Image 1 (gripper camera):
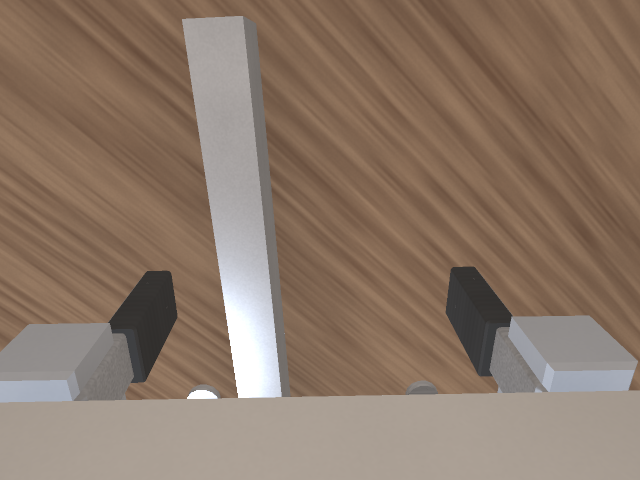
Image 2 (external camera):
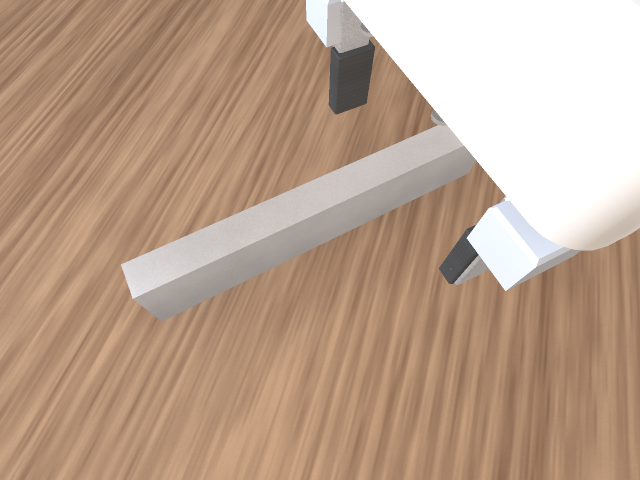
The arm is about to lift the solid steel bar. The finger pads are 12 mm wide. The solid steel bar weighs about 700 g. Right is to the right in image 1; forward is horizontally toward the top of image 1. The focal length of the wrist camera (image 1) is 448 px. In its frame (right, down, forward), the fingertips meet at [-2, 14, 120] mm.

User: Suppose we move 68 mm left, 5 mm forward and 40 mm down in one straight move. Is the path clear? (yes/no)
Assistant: no

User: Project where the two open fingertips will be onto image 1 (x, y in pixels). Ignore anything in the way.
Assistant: [2, 224] and [218, 222]
